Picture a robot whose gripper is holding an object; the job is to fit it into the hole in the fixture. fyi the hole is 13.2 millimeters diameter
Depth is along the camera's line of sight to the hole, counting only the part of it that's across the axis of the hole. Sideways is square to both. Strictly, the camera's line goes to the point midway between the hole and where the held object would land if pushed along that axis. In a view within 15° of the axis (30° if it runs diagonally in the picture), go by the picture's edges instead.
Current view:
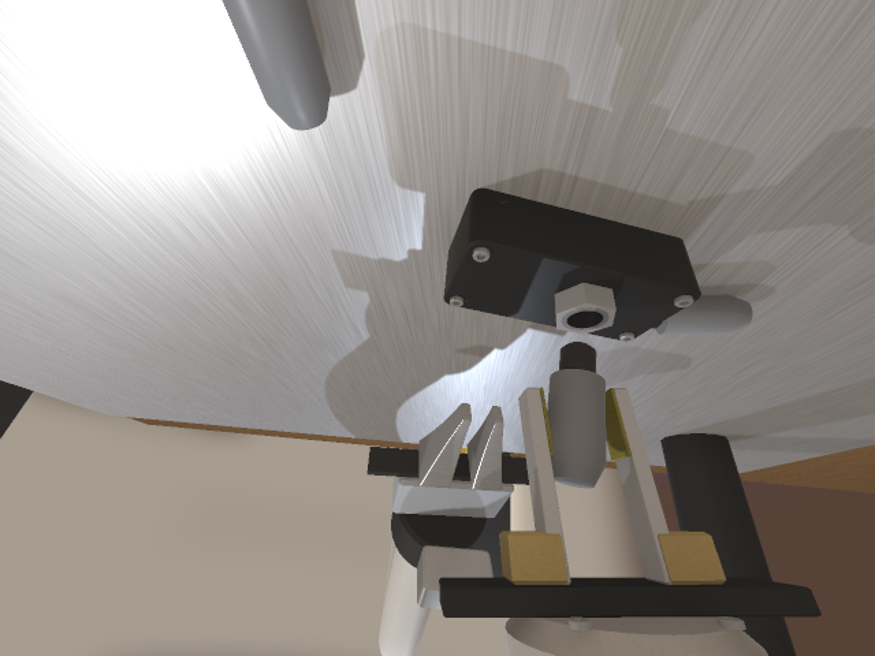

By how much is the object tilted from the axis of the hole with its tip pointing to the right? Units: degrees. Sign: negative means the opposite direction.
7

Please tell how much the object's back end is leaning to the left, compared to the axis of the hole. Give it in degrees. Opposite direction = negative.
7

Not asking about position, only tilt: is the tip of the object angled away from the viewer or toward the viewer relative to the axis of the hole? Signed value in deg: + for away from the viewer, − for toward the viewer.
4

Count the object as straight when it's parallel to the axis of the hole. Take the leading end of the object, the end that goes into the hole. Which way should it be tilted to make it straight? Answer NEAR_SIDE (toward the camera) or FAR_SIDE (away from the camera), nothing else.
NEAR_SIDE

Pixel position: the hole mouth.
(584, 319)

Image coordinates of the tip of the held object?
(578, 347)

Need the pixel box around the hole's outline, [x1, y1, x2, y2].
[566, 310, 603, 328]

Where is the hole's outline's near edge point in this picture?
(583, 310)

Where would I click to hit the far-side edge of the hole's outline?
(585, 328)

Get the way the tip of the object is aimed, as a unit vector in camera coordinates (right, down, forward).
[0.25, -0.83, 0.50]

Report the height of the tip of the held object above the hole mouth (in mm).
10

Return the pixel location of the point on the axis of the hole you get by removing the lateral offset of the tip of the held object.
(587, 343)

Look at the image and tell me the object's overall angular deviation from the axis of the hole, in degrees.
8
